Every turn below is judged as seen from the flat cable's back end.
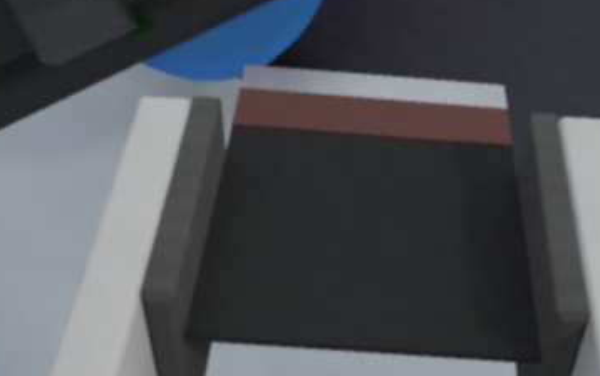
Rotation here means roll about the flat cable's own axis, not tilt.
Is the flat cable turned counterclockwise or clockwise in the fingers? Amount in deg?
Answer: 2° clockwise
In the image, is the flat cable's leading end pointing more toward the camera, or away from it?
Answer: Away
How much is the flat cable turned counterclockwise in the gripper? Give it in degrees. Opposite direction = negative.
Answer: -2
